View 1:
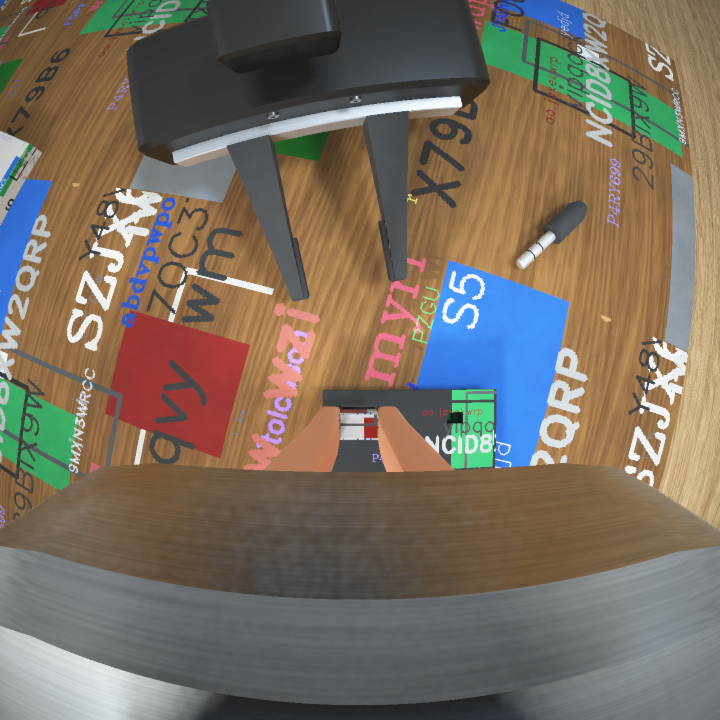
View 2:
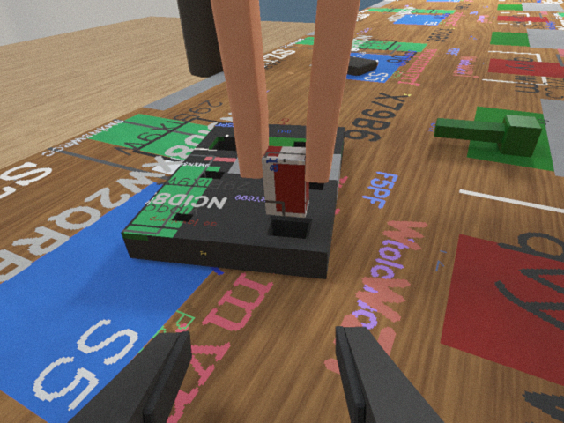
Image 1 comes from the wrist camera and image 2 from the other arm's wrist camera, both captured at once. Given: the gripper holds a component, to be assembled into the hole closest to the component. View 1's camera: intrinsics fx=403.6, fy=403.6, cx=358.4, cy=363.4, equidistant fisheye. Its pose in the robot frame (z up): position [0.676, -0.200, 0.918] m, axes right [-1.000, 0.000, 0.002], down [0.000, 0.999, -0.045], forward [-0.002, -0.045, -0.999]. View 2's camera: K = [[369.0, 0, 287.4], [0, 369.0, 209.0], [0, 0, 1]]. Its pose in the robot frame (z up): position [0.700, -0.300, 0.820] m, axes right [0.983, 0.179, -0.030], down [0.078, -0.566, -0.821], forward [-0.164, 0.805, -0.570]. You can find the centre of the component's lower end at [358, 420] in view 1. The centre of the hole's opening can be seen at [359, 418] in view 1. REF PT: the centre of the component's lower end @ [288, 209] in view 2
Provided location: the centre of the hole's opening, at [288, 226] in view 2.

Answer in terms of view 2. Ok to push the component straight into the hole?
Yes. It's lined up and straight, so slide it straight in.

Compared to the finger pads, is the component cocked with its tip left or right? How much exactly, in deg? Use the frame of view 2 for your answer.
0°

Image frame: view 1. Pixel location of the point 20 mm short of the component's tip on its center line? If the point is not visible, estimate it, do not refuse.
[358, 425]

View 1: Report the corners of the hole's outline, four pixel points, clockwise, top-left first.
[342, 407], [376, 407], [376, 430], [342, 430]

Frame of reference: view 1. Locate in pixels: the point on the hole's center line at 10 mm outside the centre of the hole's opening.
[359, 421]

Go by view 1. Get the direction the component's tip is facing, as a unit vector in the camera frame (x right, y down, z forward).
[-0.01, 0.05, 1.00]

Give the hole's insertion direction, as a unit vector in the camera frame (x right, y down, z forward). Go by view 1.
[0.00, 0.04, 1.00]

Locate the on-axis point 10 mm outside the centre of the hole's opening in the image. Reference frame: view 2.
[287, 206]

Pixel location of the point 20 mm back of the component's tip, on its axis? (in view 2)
[286, 164]

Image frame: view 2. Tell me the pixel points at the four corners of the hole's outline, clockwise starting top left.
[271, 217], [309, 220], [305, 236], [265, 233]

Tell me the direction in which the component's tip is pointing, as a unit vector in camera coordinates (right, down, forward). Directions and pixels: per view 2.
[0.03, 0.82, 0.57]

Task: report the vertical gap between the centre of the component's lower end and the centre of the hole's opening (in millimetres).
8.8 mm

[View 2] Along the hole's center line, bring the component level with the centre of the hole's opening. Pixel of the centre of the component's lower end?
[288, 226]

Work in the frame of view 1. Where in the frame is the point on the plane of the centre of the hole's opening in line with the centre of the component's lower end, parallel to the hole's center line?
[358, 418]
